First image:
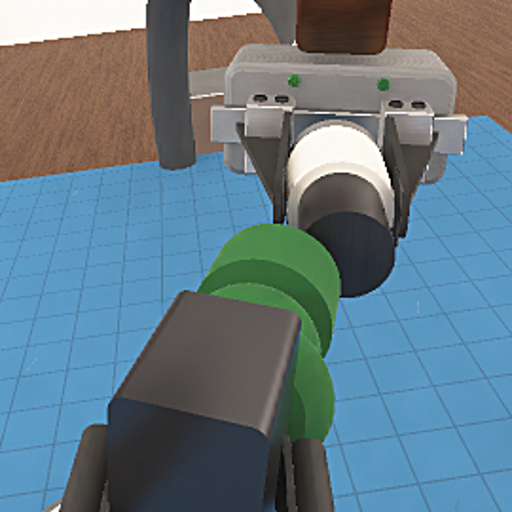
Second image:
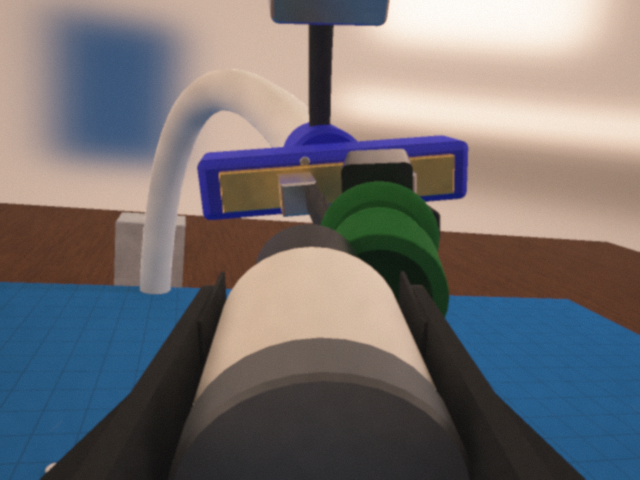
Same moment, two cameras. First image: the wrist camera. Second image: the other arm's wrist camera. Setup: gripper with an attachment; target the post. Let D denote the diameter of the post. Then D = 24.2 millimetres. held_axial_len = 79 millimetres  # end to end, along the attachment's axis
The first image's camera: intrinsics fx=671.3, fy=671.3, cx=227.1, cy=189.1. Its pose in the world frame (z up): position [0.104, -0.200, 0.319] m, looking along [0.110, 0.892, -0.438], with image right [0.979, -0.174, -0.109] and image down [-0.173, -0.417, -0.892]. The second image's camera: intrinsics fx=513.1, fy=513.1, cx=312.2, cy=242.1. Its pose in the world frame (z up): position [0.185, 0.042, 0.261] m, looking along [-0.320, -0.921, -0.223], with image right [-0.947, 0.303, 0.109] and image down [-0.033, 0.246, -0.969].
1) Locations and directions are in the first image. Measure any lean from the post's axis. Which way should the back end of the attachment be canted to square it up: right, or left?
It should be canted right.
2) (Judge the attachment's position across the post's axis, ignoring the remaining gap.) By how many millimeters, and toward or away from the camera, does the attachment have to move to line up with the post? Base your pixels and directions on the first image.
6 mm toward the camera.
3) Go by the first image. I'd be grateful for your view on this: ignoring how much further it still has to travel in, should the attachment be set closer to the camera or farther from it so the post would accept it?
closer
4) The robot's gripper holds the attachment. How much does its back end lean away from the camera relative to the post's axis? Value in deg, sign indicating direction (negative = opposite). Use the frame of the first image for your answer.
-1
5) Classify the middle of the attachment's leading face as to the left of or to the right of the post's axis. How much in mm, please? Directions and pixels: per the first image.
17 mm left
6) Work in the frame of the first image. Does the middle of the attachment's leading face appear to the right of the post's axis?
no
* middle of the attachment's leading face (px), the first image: (276, 281)
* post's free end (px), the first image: (346, 255)
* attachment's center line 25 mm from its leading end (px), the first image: (255, 336)
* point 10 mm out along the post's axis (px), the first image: (348, 275)
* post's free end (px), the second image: (307, 275)
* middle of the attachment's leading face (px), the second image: (379, 299)
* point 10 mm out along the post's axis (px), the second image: (307, 260)
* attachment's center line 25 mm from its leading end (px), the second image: (378, 261)
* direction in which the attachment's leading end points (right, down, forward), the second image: [-0.11, 0.31, -0.94]
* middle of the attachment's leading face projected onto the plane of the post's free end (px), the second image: (381, 303)
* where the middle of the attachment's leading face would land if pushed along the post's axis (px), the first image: (276, 276)
